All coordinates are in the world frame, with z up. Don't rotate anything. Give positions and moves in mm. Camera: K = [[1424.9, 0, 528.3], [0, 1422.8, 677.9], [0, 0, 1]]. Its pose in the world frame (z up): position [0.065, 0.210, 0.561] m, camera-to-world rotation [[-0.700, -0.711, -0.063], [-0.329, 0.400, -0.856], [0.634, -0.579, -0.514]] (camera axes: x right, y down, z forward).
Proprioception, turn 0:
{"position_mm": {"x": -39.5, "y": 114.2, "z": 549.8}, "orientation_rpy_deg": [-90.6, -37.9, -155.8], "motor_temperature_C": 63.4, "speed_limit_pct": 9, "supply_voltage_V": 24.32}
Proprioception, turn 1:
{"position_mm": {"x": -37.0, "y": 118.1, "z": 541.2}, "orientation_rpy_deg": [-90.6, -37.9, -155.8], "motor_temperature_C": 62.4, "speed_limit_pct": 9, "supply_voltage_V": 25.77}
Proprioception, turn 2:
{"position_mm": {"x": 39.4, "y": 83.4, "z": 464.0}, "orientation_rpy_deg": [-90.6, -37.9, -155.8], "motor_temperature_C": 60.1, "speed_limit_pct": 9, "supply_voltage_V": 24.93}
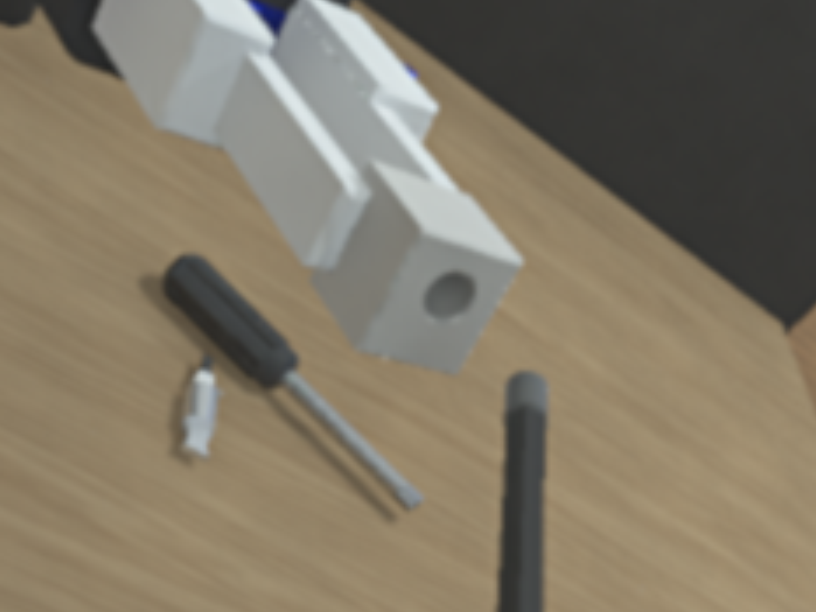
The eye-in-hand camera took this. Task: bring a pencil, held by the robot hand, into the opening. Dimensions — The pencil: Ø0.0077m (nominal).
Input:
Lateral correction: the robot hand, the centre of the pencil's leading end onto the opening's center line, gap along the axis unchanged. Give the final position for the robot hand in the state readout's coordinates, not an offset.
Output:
{"x": 40.0, "y": 84.5, "z": 463.2}
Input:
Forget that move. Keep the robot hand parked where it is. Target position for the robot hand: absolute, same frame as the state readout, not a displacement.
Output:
{"x": 39.4, "y": 83.4, "z": 464.0}
